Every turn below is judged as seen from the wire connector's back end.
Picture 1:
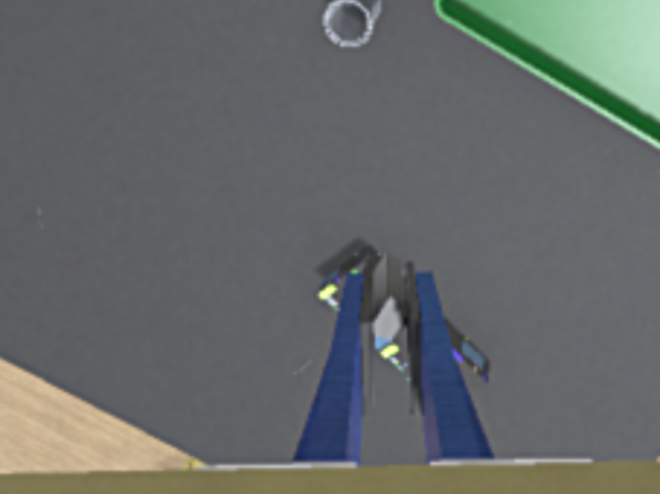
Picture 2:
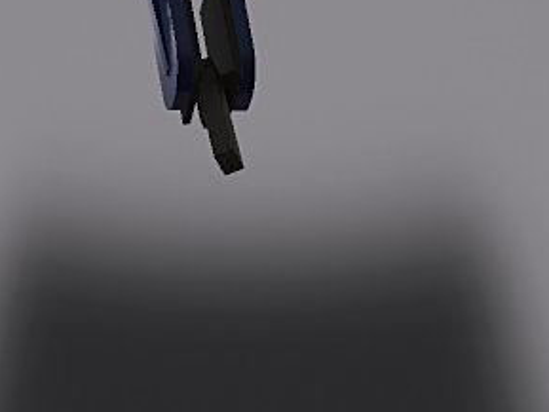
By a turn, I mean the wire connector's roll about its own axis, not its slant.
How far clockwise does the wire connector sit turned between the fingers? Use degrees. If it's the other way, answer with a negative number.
31
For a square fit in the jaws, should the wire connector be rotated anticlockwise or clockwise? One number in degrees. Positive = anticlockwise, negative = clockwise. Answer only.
31
